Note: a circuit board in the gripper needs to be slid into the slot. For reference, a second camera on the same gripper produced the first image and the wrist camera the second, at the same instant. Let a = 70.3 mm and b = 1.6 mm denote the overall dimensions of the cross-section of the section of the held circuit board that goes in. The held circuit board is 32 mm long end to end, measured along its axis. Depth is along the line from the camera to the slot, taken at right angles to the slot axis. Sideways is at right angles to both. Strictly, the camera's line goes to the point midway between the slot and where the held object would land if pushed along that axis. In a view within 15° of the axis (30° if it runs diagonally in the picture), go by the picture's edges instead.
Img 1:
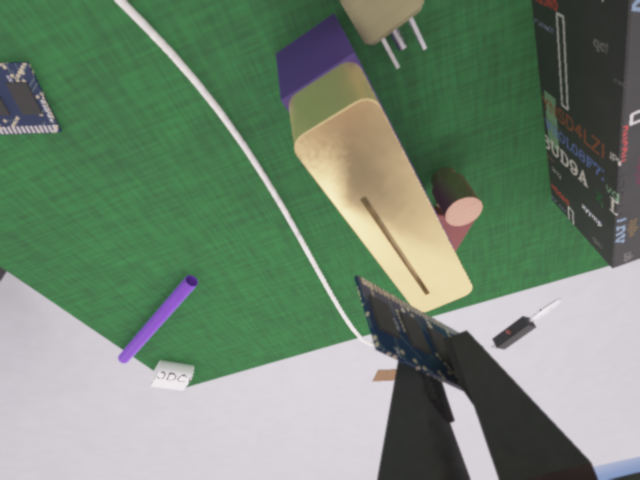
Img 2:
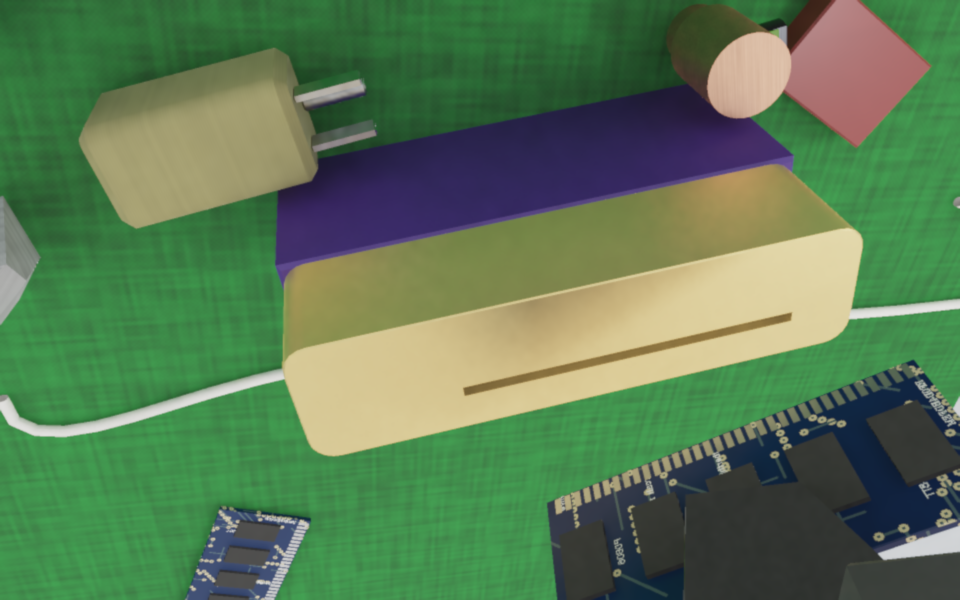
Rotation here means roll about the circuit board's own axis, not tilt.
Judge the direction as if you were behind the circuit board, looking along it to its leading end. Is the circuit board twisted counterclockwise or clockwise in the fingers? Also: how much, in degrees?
Counterclockwise, 21°
